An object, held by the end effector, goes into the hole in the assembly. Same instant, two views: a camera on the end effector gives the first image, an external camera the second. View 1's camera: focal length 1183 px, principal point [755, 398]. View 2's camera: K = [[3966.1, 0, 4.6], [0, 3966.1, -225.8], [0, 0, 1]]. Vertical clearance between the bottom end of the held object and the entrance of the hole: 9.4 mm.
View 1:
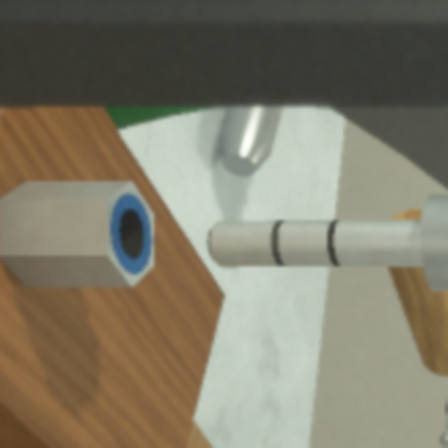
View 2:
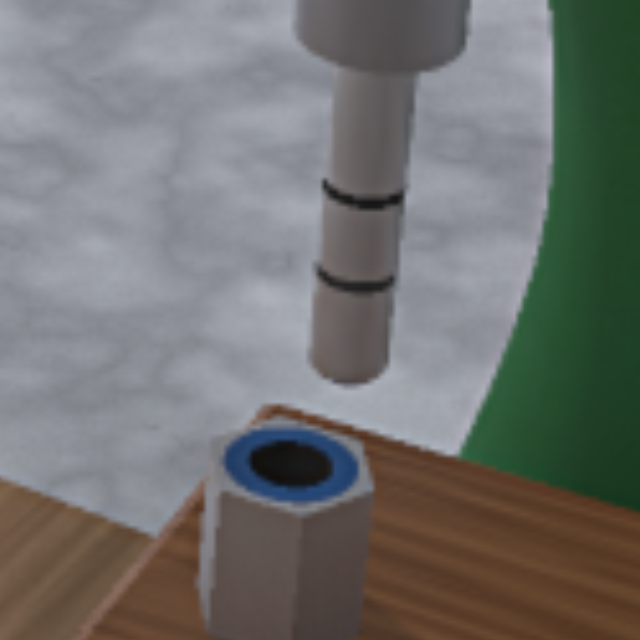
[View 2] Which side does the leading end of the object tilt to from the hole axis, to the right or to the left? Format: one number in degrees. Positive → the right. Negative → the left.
0

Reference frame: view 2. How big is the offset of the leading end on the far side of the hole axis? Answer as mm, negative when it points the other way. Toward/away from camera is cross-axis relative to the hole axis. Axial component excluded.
0

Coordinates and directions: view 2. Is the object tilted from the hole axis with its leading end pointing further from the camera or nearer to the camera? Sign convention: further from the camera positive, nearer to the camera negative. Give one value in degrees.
0

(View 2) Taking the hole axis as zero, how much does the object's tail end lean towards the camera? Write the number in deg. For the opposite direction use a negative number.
0
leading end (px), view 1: [214, 244]
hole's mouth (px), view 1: [131, 234]
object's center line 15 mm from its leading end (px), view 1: [323, 243]
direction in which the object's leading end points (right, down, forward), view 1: [-1.00, 0.01, -0.02]
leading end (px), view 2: [346, 371]
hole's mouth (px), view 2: [291, 464]
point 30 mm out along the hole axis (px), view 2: [321, 135]
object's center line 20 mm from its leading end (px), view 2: [368, 149]
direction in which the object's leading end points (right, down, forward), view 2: [-0.05, 0.92, 0.40]
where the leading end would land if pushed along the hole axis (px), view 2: [337, 471]
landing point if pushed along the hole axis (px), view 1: [145, 244]
